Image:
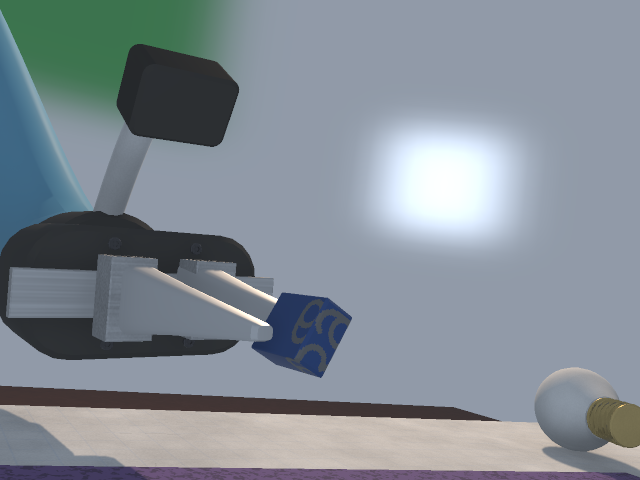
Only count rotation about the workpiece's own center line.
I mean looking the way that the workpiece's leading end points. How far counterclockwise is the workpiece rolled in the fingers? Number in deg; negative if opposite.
31
